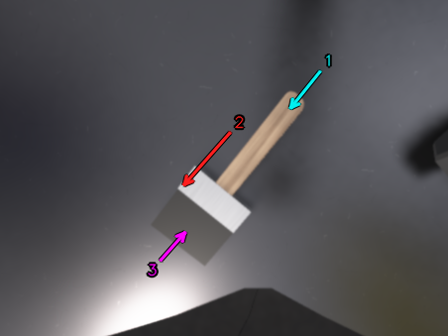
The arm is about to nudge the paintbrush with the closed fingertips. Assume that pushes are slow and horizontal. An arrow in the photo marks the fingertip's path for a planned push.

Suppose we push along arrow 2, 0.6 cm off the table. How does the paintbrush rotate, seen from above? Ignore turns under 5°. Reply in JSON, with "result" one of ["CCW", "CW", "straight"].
{"result": "CCW"}
